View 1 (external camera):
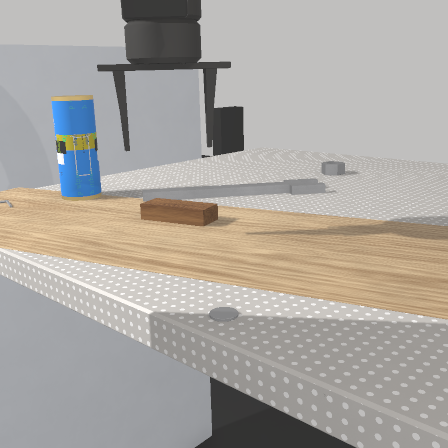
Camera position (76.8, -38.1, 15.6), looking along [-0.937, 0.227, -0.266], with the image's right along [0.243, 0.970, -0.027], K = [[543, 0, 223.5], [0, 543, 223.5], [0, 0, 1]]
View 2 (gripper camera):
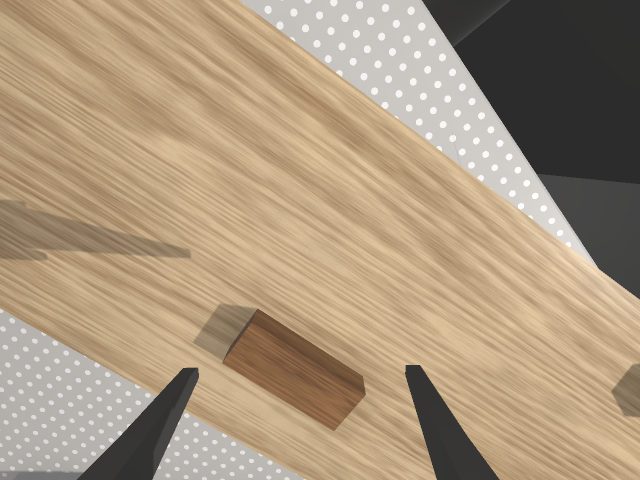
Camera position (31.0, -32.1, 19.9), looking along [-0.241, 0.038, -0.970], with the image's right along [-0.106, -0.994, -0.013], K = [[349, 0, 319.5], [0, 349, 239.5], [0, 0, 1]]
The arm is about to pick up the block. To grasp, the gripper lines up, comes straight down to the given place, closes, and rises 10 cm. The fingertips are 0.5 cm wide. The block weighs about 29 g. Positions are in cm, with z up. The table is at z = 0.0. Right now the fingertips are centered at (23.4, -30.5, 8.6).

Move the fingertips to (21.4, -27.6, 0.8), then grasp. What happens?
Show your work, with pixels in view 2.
Open fingertips: (203, 325) and (329, 324)
Their height above the table: 0.8 cm
Way in: clear.
The fingers overlap it by 1.0 cm from their tips.
They meet a corner or a slope.
That's too steep for friction to hold.
Answer: It slips out as the fingers close.

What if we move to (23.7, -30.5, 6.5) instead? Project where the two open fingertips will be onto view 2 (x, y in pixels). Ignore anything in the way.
(214, 336) and (393, 333)

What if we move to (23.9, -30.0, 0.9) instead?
(234, 283) and (365, 281)
